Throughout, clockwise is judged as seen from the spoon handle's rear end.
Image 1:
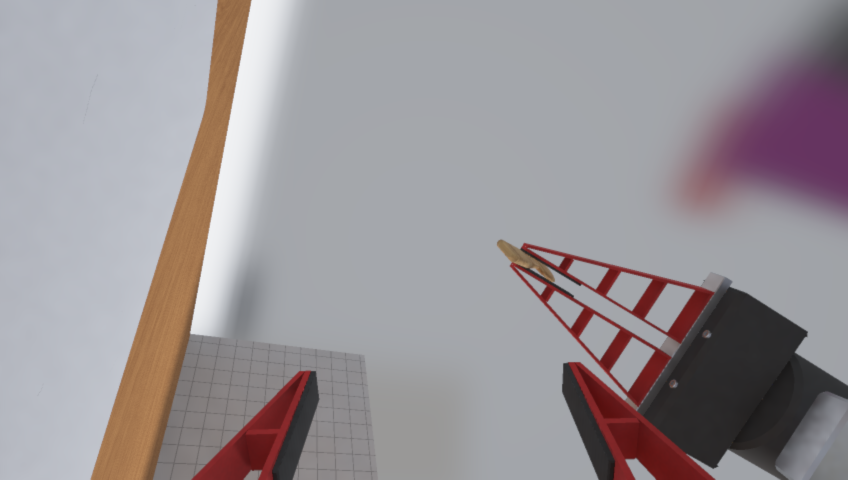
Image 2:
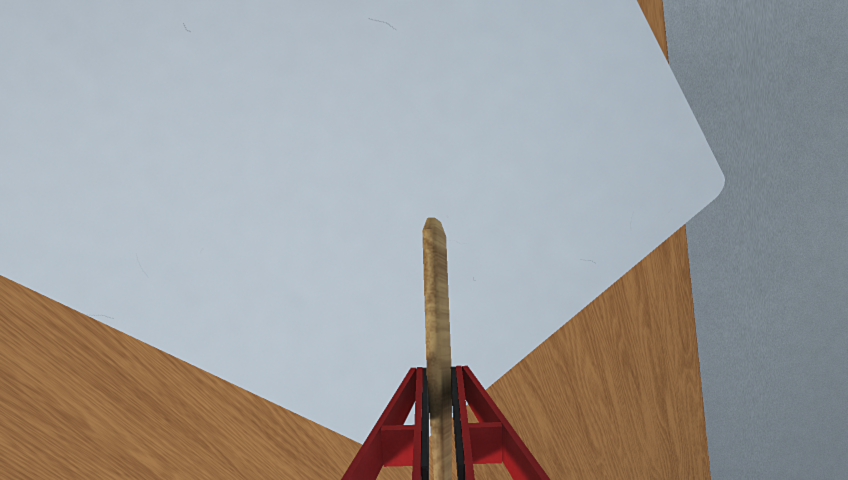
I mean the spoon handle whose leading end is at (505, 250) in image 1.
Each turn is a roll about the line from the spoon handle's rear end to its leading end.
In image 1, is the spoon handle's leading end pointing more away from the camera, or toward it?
Toward
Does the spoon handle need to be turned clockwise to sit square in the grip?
Yes
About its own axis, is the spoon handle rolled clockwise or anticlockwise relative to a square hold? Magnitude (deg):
Anticlockwise, 16°
